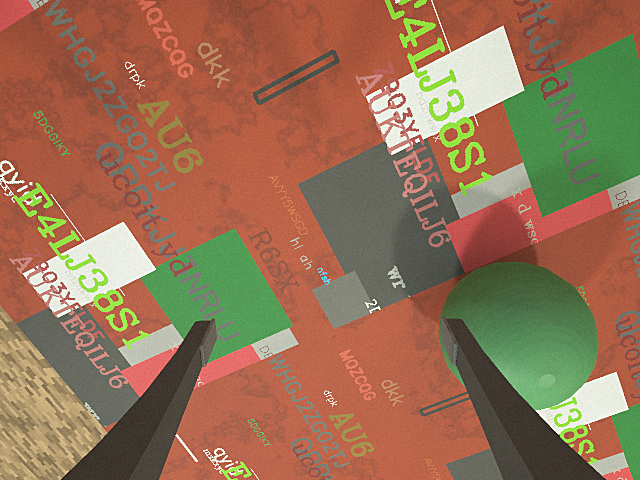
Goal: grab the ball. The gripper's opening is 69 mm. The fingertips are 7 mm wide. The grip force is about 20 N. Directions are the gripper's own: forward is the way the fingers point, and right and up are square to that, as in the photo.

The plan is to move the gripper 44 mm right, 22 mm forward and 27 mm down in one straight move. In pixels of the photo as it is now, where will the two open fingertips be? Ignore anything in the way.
[355, 358] and [540, 357]

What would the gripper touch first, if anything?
The ball

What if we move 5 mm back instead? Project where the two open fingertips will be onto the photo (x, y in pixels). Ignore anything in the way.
[212, 337] and [444, 335]
